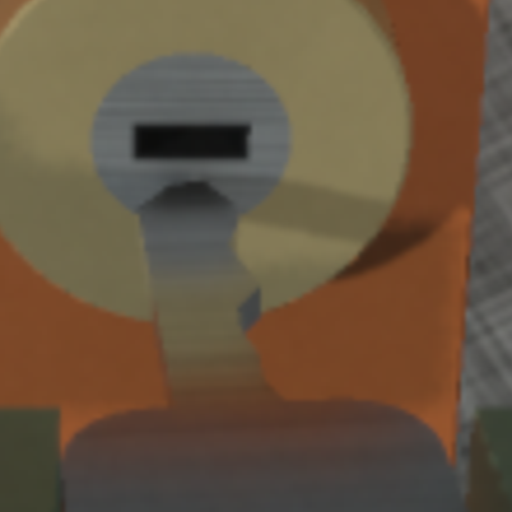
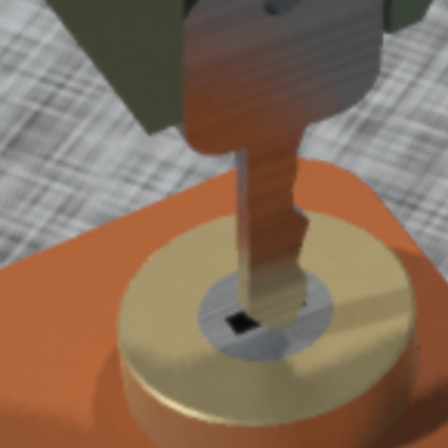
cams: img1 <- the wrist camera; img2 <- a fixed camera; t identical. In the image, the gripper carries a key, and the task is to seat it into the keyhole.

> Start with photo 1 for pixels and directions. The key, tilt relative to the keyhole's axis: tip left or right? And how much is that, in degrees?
5° left

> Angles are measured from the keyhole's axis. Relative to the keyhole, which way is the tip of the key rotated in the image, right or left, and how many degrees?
Left, 5 degrees

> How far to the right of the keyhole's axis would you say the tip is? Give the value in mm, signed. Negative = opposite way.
-0.4

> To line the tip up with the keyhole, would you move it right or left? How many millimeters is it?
0.4 mm right

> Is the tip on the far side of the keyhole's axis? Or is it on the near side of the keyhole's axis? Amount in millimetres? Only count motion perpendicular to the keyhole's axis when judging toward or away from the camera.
3.2 mm to the far side

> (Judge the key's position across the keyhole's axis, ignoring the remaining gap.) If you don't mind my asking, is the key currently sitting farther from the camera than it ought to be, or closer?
farther
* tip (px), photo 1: (188, 198)
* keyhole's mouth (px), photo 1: (191, 141)
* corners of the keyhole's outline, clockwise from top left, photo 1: (132, 122), (250, 122), (249, 160), (132, 160)
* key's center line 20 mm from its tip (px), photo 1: (227, 373)
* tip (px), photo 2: (277, 319)
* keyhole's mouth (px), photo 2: (265, 312)
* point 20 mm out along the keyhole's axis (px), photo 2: (248, 166)
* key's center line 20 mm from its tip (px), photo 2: (276, 166)
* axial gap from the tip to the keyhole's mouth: 1.9 mm
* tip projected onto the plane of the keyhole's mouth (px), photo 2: (279, 332)
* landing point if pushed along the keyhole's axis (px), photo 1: (187, 183)

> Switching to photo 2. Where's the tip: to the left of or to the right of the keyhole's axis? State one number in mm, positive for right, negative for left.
1.0
